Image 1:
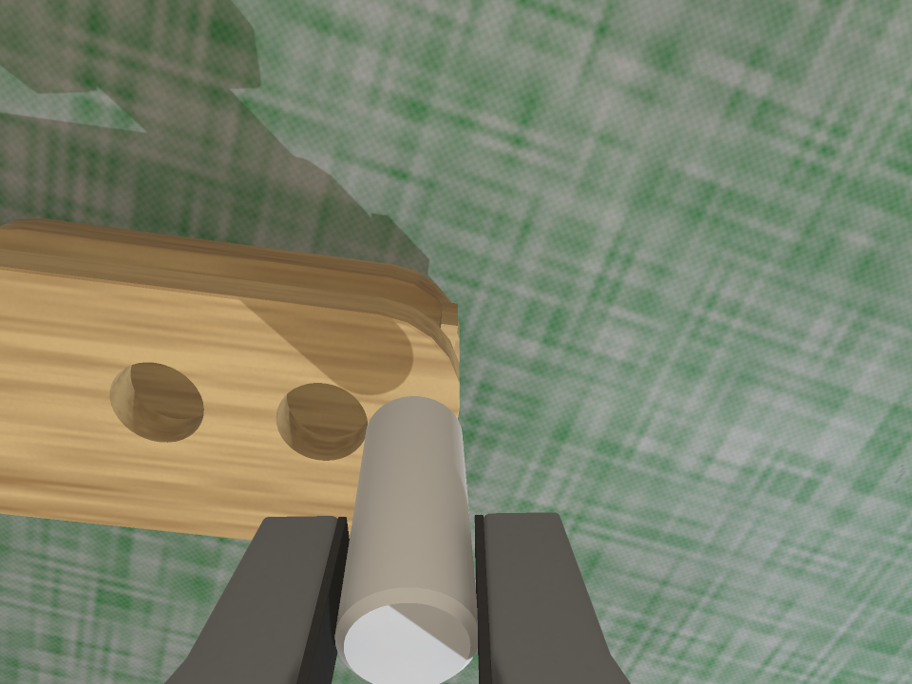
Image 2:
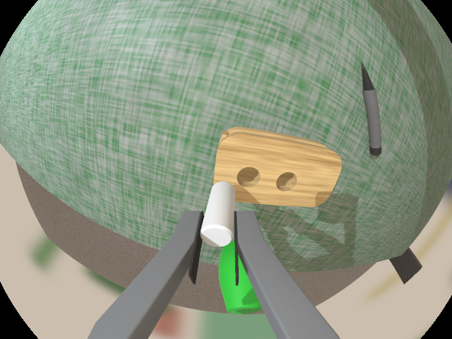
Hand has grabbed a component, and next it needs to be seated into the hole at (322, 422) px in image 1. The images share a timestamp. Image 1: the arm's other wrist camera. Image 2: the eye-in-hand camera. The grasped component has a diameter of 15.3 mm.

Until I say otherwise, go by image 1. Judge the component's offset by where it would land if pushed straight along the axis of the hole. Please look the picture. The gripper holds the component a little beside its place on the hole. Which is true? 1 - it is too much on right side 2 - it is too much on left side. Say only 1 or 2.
1
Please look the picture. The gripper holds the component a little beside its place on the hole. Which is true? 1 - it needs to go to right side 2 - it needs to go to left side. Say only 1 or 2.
2
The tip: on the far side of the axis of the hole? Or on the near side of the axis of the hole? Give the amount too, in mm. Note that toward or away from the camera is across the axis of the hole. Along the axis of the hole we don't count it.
Near side, 8.6 mm
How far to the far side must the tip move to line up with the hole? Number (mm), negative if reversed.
8.6
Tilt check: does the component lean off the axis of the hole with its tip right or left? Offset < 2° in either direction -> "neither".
Left
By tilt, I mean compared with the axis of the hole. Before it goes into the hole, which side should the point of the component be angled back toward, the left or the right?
It should be angled back toward the right.
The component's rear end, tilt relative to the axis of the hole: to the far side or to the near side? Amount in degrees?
0°
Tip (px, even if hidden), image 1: (414, 434)
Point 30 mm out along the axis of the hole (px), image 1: (278, 543)
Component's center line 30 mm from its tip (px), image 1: (409, 578)
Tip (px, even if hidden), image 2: (223, 191)
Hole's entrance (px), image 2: (248, 177)
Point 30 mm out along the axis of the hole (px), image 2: (254, 204)
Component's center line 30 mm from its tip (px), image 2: (218, 223)
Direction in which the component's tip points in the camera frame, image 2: [0.05, -0.42, 0.91]
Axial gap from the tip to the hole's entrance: 10.1 mm
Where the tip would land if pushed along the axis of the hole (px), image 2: (223, 183)
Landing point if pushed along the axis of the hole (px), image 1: (417, 401)
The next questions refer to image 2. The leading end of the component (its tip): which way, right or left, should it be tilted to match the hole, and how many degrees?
Left, 2°
